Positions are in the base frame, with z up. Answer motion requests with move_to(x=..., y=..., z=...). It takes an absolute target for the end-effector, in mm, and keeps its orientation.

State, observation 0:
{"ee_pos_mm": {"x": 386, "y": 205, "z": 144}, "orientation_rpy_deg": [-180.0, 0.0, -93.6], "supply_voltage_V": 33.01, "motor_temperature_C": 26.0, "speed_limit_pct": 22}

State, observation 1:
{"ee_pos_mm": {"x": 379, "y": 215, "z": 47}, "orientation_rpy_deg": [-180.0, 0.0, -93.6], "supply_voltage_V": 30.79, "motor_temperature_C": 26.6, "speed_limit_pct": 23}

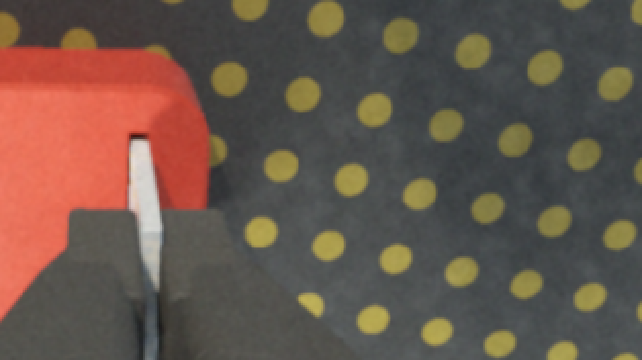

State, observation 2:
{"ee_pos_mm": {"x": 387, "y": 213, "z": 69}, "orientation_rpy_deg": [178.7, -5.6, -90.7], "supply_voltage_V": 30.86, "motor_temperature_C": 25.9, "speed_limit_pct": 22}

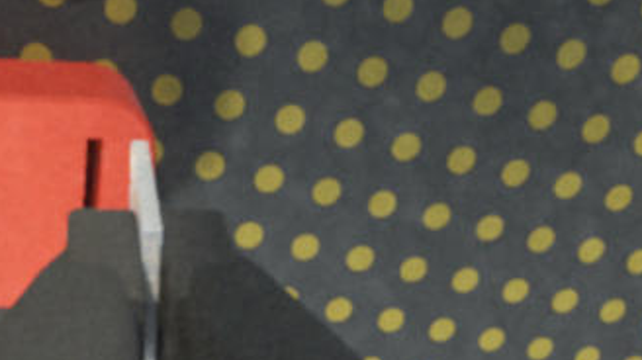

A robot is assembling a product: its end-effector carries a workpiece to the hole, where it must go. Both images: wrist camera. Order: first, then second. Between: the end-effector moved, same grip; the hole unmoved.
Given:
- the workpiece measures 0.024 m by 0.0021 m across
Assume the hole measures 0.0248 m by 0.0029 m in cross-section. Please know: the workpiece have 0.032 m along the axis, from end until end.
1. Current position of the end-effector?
{"x": 387, "y": 213, "z": 69}

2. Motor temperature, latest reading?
25.9 C

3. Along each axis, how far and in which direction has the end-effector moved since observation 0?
{"x": 1, "y": 8, "z": -75}
